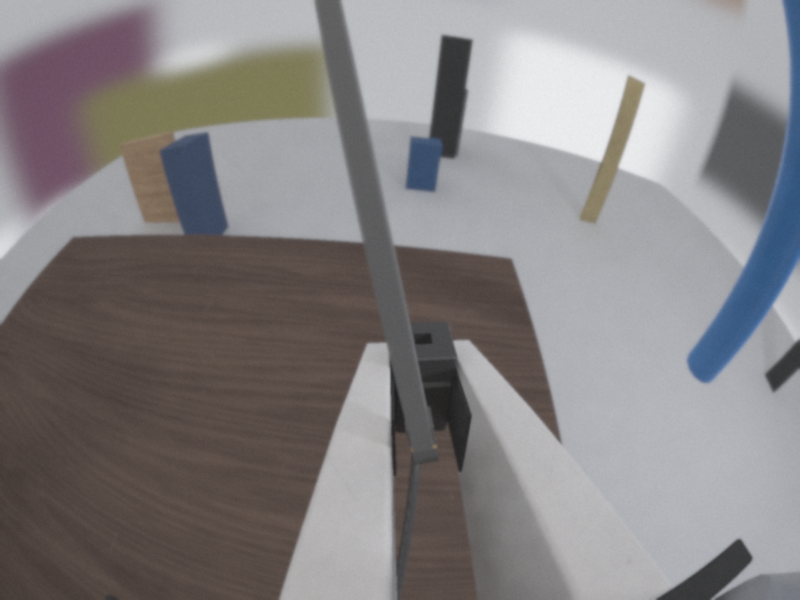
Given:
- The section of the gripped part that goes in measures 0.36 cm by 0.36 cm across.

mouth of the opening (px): [423, 338]
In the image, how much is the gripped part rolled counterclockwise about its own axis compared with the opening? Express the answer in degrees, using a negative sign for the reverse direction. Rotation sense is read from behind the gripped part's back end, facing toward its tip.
1
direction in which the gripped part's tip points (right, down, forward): [0.17, 0.85, 0.50]
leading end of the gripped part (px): [426, 454]
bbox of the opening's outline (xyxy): [413, 333, 433, 344]
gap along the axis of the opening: 1.6 mm
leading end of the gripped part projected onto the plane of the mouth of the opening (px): [425, 459]
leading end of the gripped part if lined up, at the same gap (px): [423, 333]
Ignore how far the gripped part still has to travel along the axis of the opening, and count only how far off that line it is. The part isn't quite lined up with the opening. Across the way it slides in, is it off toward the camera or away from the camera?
toward
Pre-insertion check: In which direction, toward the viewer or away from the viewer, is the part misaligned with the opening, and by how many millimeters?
Toward the viewer, 30.9 mm
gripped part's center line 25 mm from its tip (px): [396, 321]
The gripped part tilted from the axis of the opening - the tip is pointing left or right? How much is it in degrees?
10° right
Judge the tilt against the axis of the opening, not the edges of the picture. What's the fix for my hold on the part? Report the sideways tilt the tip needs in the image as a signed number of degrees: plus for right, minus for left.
-10°
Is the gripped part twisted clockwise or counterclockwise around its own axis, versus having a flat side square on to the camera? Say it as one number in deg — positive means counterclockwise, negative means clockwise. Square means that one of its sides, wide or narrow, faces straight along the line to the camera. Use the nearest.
-4
